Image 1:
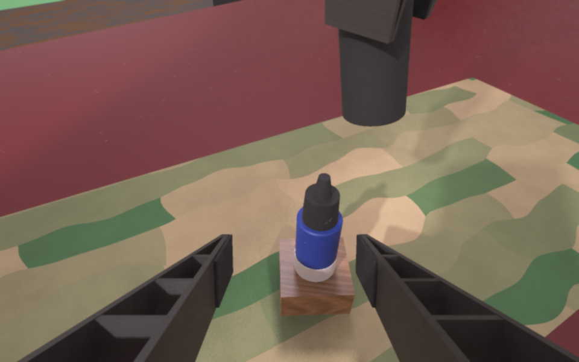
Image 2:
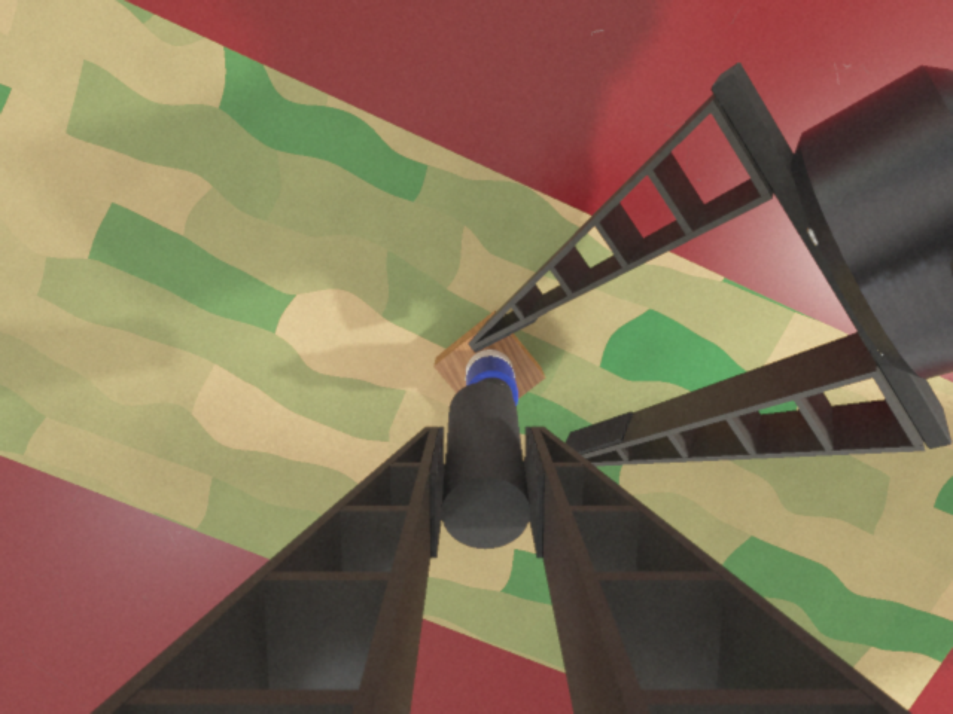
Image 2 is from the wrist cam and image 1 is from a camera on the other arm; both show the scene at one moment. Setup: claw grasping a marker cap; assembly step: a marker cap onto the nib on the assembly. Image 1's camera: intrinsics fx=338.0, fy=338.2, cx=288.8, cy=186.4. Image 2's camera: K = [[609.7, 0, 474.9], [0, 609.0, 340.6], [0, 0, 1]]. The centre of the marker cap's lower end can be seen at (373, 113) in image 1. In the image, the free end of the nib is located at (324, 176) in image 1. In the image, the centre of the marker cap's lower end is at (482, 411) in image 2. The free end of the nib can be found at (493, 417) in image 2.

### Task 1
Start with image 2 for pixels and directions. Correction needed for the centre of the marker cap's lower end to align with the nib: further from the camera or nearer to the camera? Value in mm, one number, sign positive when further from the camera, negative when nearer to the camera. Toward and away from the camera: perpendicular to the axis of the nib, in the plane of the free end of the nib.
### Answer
13
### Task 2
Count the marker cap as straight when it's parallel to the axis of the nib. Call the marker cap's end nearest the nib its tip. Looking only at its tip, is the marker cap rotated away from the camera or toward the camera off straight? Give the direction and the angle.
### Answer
Toward the camera, 11°
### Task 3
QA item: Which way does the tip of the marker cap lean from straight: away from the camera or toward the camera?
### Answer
The tip leans 11° toward the camera.
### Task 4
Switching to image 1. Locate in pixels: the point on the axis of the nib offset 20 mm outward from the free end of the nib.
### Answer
(329, 131)
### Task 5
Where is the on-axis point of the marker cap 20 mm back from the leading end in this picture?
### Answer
(373, 45)
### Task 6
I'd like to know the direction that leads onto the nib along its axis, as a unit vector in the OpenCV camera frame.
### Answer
[-0.02, 0.74, 0.67]
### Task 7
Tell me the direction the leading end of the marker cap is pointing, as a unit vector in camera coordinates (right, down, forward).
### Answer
[0.13, 0.81, 0.58]
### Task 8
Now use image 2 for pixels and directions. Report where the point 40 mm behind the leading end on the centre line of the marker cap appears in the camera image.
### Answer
(485, 503)
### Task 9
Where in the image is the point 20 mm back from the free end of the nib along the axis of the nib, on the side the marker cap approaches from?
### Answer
(495, 440)
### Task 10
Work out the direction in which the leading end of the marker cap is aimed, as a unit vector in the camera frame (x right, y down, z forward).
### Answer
[0.00, -0.39, 0.92]
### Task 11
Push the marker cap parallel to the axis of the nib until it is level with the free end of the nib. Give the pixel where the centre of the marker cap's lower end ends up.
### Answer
(481, 381)
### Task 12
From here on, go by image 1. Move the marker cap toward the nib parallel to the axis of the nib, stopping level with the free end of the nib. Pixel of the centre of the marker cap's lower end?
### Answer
(358, 184)
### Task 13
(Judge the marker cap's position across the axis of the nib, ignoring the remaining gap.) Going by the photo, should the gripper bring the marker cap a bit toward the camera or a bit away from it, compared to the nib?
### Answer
A bit away from the camera, 1 mm.
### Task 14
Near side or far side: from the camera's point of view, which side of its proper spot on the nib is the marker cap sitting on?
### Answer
Near side
